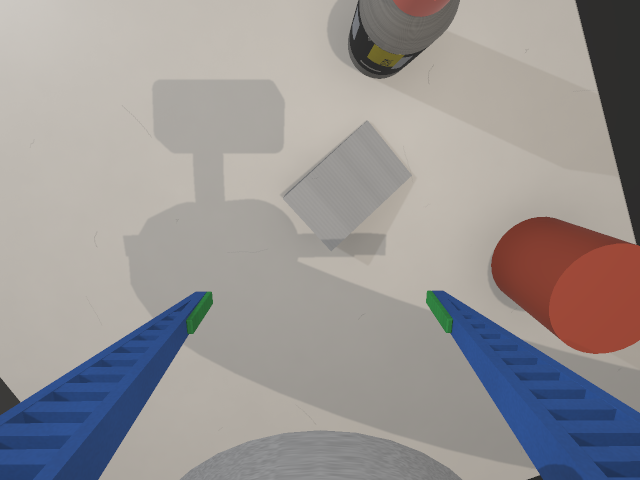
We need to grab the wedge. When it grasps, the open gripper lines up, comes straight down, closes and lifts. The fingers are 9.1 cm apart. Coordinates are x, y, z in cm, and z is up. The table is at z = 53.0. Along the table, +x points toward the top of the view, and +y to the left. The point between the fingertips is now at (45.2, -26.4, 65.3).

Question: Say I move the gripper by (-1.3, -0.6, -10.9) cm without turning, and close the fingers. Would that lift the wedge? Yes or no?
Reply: No

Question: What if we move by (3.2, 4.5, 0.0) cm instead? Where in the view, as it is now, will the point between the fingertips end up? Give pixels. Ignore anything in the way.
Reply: (209, 223)
